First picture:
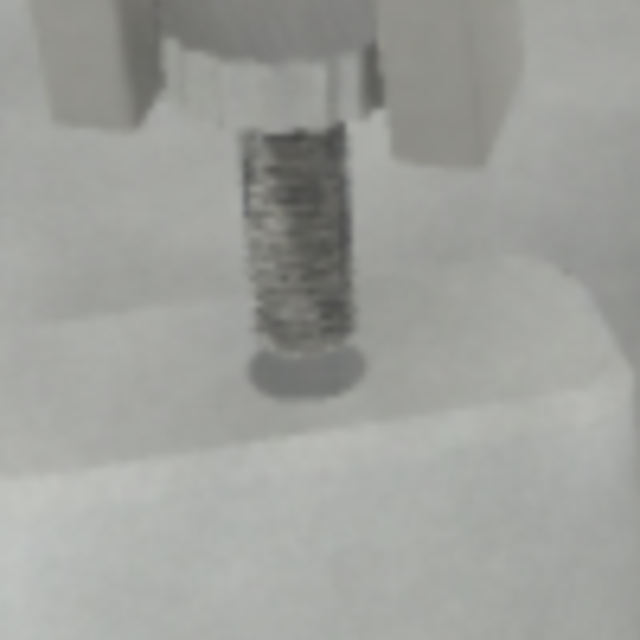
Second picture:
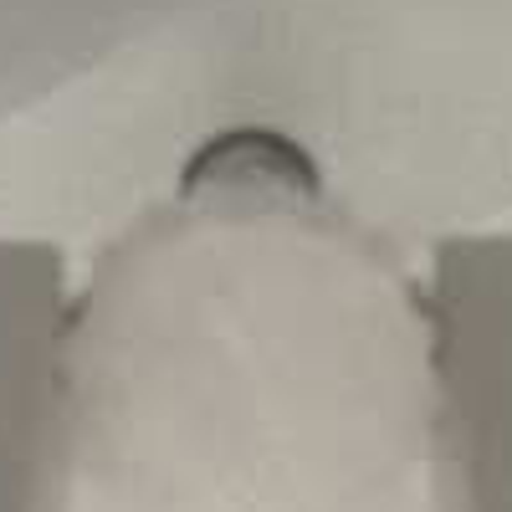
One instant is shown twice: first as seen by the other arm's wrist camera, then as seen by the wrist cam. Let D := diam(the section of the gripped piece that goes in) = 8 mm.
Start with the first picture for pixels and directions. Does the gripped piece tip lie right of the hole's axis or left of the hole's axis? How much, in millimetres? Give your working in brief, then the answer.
Leading end at [305, 331], hole at [306, 368]
Gap along the axis ≈ 3.0 mm
Pushed straight in, it lands at [307, 365]
Its miss has a component of 0.7 px right
Scale that way ≈ 13.28 px/mm
Offset = 0.7 / 13.28 = 0.1 mm
=> Right, 0.1 mm
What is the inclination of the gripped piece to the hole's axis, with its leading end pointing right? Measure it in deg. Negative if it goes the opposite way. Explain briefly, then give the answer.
Leading end at [305, 331]
20 mm back along its center line: [290, 96]
If it were straight, that would be at [290, 96]
The difference has a component of 0.2 px left
At about 13.88 px/mm, that's 0.2 / 13.88 = 0.0 mm
Its back end leans asin(0.0 / 20) = 0° that way
=> 0
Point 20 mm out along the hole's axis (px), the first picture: [292, 135]
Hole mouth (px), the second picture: [250, 196]
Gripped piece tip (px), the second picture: [248, 205]
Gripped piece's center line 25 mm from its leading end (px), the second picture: [250, 378]
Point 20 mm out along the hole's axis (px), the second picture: [252, 323]
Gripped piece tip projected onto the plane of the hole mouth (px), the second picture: [248, 189]
